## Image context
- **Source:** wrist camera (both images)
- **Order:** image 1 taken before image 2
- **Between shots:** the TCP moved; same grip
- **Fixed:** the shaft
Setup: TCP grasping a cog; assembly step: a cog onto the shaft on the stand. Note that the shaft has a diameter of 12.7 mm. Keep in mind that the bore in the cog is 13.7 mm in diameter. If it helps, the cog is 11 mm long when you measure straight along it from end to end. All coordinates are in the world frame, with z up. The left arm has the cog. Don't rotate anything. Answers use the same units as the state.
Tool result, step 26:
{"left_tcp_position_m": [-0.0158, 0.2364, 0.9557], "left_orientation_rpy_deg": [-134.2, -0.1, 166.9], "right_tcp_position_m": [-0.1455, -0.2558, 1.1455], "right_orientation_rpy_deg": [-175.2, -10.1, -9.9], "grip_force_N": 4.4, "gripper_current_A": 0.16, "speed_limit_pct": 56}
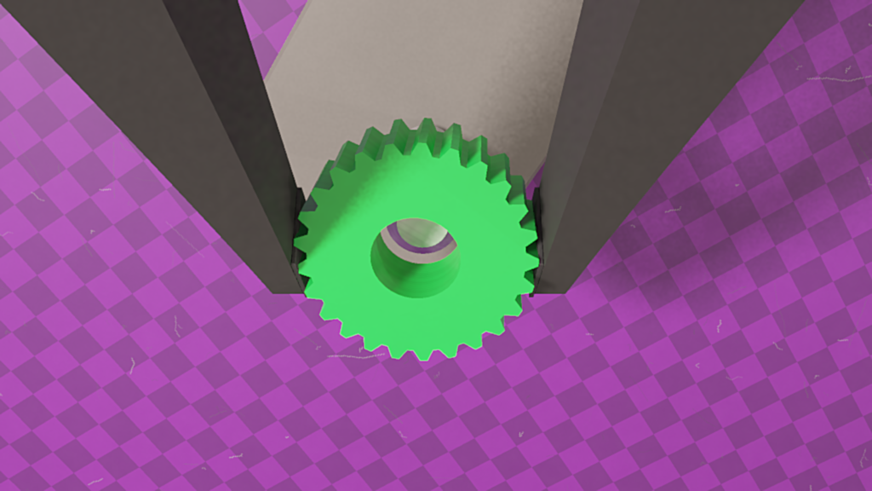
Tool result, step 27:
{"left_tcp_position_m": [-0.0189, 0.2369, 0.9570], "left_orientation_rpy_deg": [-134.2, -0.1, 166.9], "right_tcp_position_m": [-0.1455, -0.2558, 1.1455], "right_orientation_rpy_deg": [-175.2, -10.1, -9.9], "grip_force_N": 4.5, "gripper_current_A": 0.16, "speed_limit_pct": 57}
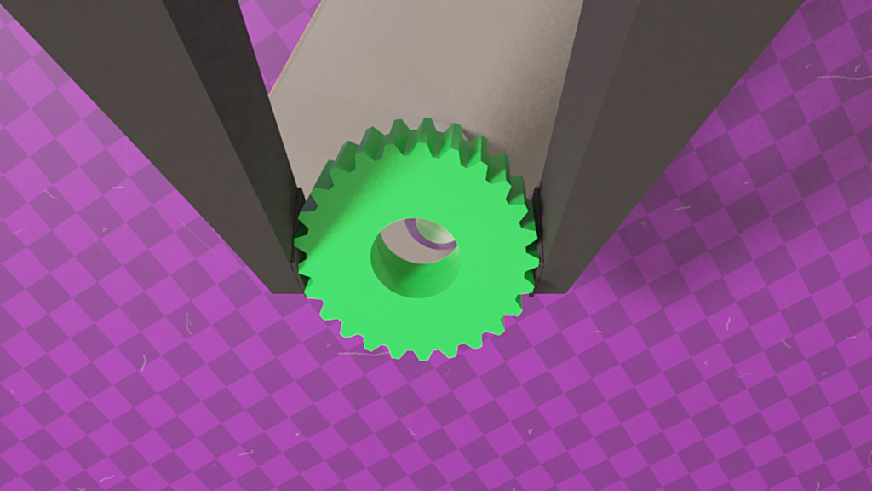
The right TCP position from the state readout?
[-0.1455, -0.2558, 1.1455]
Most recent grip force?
4.5 N
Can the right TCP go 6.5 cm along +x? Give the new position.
[-0.0805, -0.2558, 1.1455]
